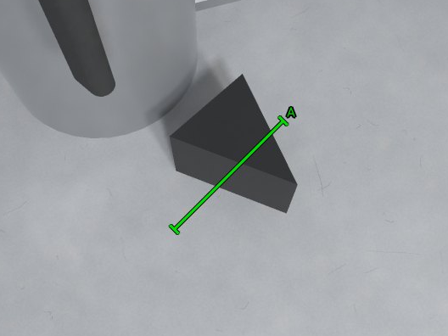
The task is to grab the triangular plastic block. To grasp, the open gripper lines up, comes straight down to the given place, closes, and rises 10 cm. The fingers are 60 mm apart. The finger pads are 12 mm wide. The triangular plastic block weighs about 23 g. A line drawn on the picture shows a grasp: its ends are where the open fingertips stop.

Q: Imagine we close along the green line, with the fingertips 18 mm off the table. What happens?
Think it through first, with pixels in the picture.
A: Open fingertips: (174, 229) and (283, 120)
Way in: clear.
The fingers overlap it by 13 mm from their tips.
Width at the pads: 20 mm
Once gripped, the pads press on it about 25° from head-on.
Weight: about 23 g
Center of mass: (234, 148), 6 mm horizontally from the middle of where it's gripped
The pads can hold that.
Answer: It's held firmly, and lifts cleanly.
